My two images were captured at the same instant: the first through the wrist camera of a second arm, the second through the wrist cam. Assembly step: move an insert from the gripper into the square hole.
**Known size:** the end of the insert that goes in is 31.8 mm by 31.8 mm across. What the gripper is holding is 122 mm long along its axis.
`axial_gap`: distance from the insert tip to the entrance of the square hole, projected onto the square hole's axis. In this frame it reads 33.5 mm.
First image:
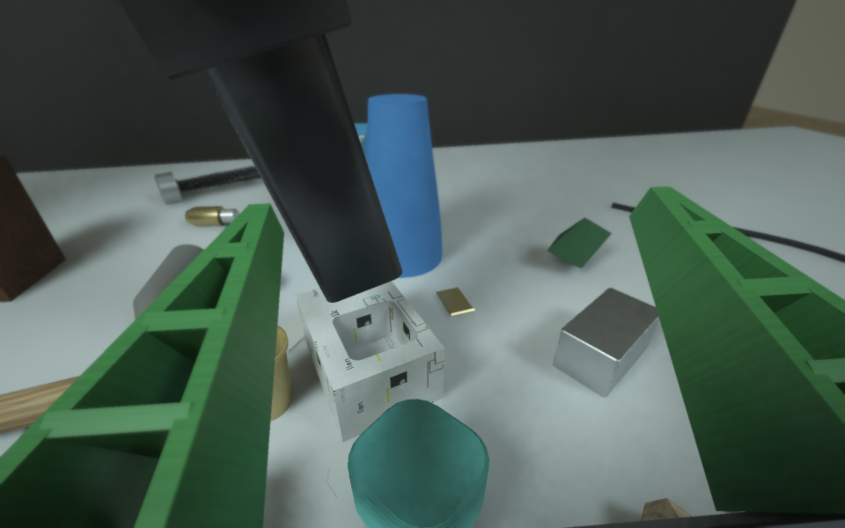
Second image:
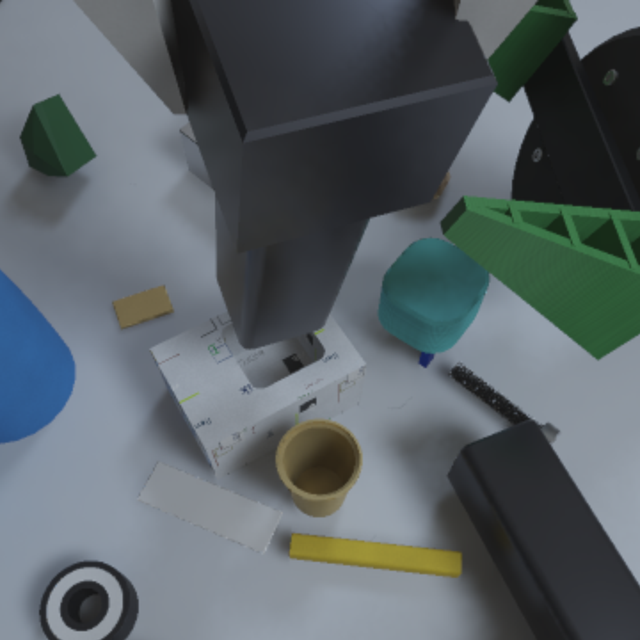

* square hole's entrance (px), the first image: (374, 327)
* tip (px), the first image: (359, 269)
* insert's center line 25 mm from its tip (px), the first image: (339, 220)
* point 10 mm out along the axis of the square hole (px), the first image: (372, 311)
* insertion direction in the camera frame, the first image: [0.00, 0.85, 0.53]
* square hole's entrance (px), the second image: (272, 342)
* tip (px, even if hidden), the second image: (271, 299)
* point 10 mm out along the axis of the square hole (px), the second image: (271, 328)
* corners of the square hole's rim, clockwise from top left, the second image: (217, 330), (288, 295), (329, 355), (256, 392)
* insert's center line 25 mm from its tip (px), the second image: (277, 266)
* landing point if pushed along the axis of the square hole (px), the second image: (276, 349)
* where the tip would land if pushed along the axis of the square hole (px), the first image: (366, 329)

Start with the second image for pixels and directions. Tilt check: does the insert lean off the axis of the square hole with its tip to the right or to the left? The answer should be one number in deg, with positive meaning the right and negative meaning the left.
-6.8

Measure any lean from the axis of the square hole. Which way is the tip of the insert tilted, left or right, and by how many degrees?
Left, 6.8 degrees

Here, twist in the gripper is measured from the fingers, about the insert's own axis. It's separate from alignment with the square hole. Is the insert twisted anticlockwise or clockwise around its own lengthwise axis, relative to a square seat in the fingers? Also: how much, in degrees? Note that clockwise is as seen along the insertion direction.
19.8° anticlockwise

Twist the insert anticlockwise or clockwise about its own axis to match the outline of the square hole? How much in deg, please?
9.7° anticlockwise

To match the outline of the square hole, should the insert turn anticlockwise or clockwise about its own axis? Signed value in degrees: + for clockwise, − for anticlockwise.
-9.7

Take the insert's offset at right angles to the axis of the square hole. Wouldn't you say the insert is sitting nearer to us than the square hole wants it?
Yes

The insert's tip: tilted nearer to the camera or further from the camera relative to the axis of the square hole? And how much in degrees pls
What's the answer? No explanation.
12.5° further

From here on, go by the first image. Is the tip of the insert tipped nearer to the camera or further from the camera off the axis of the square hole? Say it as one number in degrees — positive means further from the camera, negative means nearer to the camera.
5.5

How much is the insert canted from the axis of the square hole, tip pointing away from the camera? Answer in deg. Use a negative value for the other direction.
5.5

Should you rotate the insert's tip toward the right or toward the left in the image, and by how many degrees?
Toward the left, 13.1°

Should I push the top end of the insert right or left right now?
Right

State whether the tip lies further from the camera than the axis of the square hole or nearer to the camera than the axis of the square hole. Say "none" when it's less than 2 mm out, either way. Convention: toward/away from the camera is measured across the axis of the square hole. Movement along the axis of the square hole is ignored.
none
